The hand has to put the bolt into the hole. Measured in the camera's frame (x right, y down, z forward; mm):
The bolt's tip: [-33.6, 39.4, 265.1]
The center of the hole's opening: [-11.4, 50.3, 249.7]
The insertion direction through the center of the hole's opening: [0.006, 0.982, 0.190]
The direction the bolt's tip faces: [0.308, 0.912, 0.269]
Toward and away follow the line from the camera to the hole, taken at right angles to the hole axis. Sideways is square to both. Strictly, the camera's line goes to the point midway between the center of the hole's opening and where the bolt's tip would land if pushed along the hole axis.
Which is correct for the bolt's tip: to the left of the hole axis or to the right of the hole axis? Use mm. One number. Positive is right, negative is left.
-20.4
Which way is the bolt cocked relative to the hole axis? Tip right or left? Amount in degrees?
right, 18.1°
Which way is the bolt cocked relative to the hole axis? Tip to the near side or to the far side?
far side
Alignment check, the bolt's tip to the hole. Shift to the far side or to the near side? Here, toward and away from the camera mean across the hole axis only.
near side
